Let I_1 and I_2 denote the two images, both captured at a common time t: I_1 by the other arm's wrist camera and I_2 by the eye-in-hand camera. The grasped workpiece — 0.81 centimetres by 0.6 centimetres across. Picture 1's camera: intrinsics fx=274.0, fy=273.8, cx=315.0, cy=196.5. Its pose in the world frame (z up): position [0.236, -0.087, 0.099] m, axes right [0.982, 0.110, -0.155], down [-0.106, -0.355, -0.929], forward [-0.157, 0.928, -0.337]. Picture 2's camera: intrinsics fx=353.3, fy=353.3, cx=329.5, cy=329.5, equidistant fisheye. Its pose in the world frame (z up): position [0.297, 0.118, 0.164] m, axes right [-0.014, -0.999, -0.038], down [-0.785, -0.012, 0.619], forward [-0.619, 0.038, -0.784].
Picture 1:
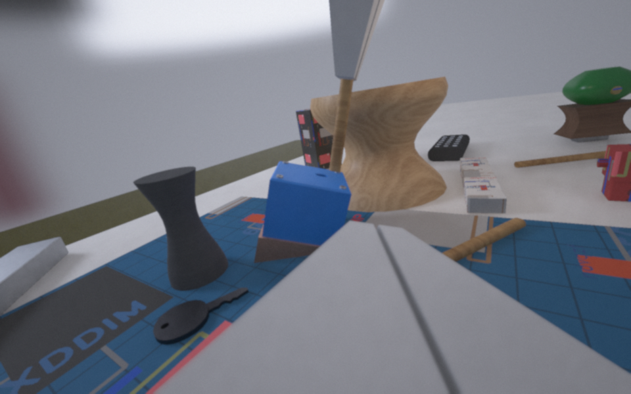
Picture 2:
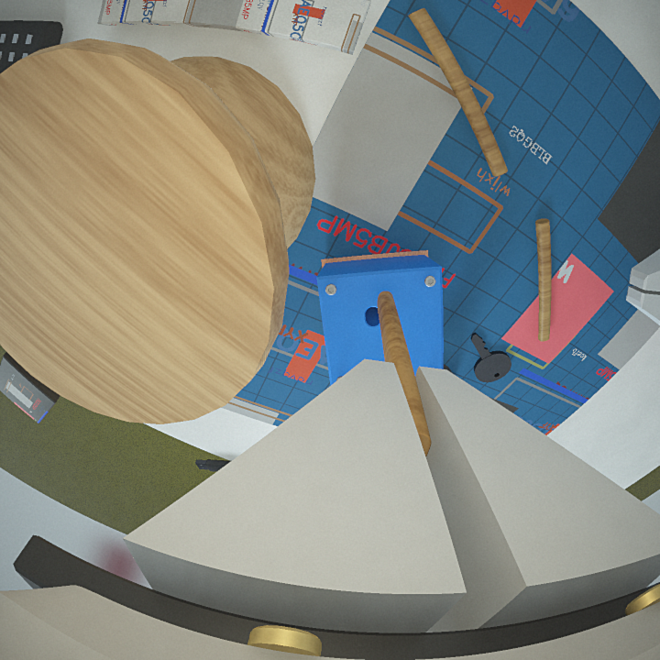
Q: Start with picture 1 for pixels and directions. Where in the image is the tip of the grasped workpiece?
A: [334, 170]
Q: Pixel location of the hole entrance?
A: [321, 175]
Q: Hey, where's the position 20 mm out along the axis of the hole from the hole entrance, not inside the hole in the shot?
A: [326, 148]
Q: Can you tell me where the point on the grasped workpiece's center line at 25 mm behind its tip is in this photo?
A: [339, 135]
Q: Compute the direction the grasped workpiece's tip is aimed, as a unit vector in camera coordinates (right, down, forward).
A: [-0.11, 0.94, 0.33]
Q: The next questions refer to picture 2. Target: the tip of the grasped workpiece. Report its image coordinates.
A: [385, 300]
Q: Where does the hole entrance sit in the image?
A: [373, 317]
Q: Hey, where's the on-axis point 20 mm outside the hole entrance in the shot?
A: [375, 333]
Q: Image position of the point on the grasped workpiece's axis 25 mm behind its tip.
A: [390, 324]
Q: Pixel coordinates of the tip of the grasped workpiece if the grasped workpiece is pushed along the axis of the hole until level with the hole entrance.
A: [384, 296]
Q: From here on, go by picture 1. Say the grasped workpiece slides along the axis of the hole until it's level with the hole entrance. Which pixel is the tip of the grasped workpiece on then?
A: [333, 178]
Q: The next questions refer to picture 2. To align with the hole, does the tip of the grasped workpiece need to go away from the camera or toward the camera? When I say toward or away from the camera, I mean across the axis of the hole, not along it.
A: Away
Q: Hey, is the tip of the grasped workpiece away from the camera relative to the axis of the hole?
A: No
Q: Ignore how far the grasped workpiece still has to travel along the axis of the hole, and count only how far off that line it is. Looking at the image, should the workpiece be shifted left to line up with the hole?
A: Yes
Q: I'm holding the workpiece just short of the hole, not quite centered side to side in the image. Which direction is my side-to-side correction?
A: Leftward.
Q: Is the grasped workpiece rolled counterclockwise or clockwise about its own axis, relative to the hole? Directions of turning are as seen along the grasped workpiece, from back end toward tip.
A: Clockwise
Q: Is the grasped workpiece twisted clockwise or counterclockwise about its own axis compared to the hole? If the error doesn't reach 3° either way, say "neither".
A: Clockwise
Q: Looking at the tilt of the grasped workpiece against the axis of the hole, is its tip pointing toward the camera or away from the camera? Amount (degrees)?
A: 4° toward
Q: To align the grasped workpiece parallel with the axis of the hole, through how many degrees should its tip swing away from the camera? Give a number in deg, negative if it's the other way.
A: +4
